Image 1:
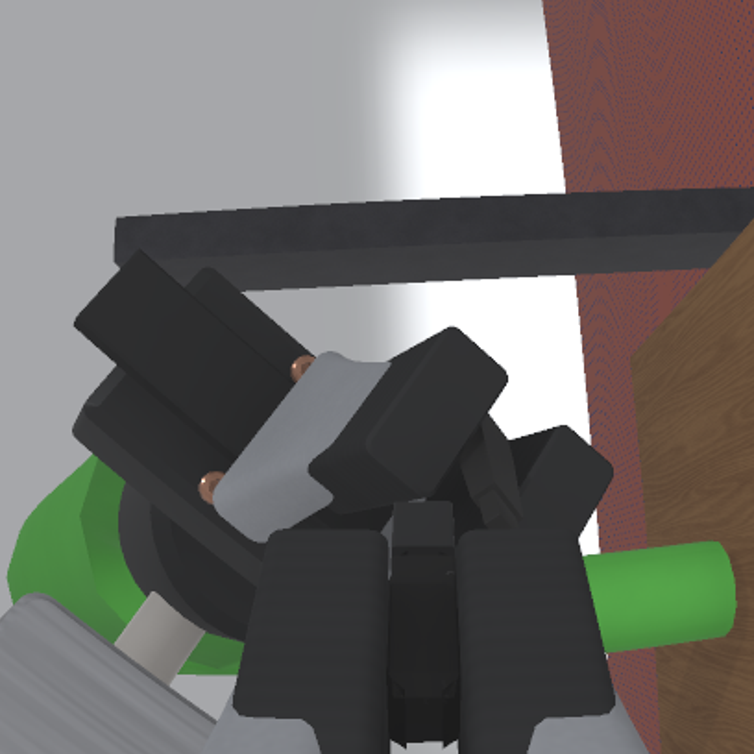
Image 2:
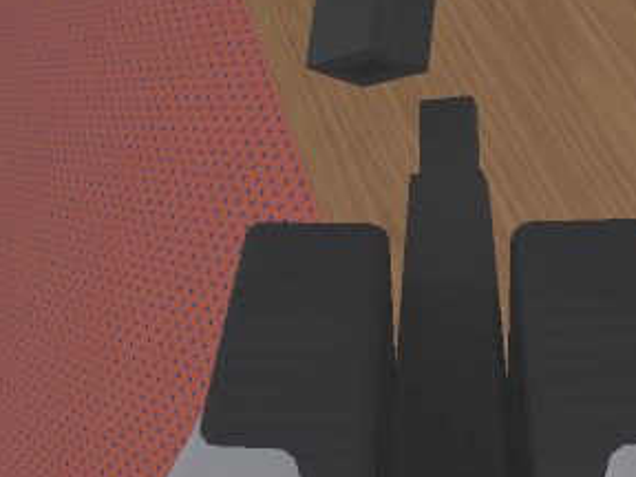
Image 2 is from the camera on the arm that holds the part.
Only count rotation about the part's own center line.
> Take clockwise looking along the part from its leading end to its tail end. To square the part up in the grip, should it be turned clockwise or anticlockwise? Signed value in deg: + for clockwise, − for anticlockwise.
-12
